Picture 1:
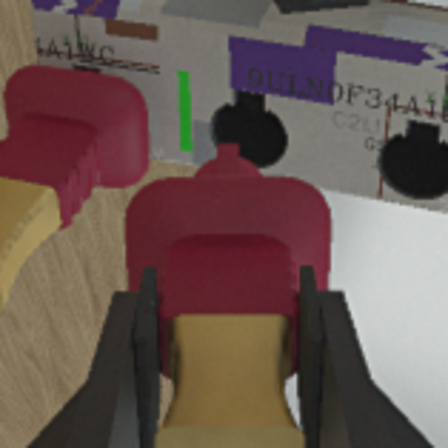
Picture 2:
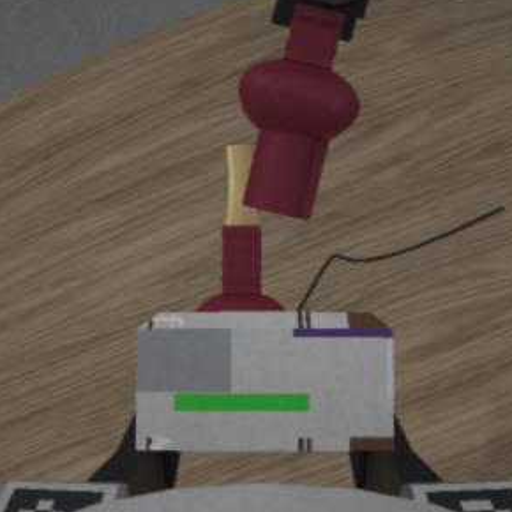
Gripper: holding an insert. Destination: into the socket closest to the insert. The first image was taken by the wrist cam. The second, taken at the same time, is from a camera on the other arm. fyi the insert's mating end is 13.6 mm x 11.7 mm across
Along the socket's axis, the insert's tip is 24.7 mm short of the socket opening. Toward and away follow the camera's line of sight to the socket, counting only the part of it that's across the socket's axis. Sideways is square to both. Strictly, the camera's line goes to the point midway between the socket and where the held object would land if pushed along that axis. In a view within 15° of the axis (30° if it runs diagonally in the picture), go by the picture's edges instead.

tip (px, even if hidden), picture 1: (227, 189)
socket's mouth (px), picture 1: (248, 135)
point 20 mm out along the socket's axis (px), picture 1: (213, 200)
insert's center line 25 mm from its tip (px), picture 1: (228, 265)
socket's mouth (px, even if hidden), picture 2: (236, 339)
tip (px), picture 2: (270, 211)
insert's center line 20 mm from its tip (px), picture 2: (294, 113)
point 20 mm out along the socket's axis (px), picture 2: (236, 240)
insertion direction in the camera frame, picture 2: [0.00, 1.00, -0.04]
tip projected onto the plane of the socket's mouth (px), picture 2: (270, 337)
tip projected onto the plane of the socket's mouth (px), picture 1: (271, 107)
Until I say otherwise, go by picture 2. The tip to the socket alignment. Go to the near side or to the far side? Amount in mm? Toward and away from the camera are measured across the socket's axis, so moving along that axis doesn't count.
4.2 mm to the far side
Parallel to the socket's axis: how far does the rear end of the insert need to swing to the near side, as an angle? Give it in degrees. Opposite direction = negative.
-18
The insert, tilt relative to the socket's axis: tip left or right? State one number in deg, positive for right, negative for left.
-13
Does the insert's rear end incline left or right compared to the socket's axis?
right
